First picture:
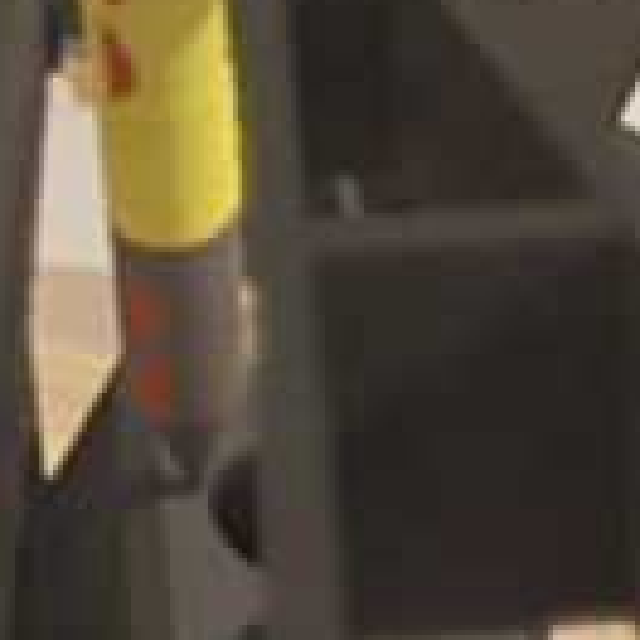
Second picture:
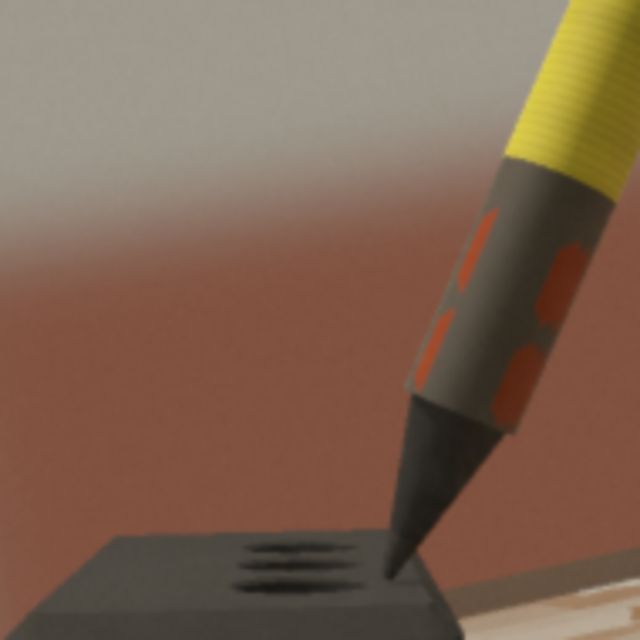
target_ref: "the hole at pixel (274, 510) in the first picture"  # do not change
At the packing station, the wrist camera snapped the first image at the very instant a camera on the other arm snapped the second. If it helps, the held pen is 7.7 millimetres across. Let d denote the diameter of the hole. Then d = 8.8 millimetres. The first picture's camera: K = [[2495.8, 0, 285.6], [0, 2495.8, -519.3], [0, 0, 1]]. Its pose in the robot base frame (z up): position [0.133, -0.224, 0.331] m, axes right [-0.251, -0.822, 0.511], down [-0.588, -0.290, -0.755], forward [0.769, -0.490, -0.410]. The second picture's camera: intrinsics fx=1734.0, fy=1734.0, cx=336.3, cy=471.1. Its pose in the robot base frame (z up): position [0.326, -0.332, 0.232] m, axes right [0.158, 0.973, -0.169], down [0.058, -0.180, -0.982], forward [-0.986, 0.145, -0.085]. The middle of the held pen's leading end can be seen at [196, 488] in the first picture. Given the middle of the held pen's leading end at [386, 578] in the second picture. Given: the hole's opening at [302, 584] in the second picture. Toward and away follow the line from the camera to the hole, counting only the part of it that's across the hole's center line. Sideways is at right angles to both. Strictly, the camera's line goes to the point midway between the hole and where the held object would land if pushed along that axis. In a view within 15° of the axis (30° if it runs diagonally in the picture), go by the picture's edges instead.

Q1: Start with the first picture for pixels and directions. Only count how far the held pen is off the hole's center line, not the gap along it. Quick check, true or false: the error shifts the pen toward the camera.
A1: True
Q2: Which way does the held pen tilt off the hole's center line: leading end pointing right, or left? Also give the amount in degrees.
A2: 20.9° right
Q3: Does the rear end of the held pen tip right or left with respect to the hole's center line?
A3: left
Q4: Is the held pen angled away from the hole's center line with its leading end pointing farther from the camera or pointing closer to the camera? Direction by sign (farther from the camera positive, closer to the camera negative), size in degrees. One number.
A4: +13.2
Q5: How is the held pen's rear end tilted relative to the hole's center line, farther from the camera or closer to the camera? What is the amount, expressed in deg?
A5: 13.2° closer
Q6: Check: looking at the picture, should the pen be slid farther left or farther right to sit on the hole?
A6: Farther right
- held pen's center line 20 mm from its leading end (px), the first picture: [178, 277]
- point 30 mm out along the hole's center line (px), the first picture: [472, 201]
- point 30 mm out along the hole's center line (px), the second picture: [290, 109]
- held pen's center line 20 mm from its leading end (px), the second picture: [513, 288]
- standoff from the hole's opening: 0.3 mm
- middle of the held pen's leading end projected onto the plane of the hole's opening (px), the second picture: [386, 583]
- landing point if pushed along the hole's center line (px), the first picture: [194, 490]
